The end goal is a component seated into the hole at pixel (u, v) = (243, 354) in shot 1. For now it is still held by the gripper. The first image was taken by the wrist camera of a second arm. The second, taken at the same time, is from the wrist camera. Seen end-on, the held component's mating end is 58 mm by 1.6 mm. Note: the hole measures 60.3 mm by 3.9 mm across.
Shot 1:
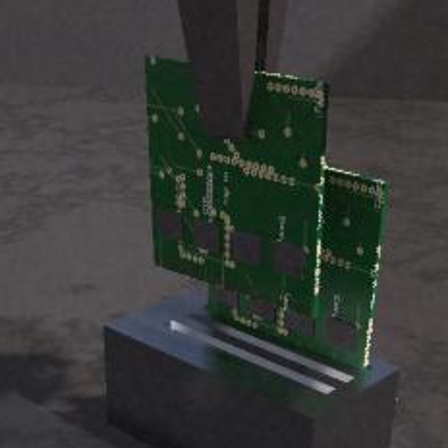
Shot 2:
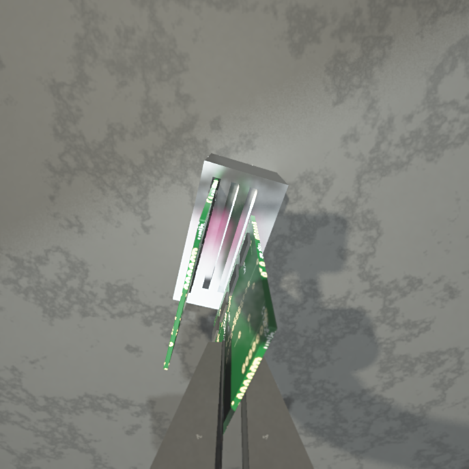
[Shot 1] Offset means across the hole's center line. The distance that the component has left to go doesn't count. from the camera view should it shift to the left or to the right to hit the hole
to the right
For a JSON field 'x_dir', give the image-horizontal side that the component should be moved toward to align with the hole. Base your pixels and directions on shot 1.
right
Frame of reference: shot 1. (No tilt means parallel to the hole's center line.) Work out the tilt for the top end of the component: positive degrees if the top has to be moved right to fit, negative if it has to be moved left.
+2°
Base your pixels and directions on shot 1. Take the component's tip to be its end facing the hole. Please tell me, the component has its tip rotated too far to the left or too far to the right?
Too far to the right.
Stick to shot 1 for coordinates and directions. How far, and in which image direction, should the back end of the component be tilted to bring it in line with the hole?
2° to the right
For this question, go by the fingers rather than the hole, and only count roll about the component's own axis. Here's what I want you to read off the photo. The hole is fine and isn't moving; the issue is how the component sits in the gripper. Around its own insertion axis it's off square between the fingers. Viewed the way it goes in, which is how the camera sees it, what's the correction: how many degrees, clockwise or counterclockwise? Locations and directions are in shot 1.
16 degrees counterclockwise
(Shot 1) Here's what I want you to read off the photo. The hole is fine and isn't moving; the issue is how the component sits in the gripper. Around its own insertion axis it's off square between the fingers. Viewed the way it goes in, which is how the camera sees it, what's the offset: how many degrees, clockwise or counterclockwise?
16 degrees clockwise
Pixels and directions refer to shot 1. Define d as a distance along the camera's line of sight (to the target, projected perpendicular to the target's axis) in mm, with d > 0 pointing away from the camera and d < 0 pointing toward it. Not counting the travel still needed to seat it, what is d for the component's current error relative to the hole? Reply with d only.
3.5
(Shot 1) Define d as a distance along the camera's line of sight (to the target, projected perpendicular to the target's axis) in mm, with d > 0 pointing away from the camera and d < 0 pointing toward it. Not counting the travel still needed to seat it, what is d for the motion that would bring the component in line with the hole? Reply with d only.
-3.5
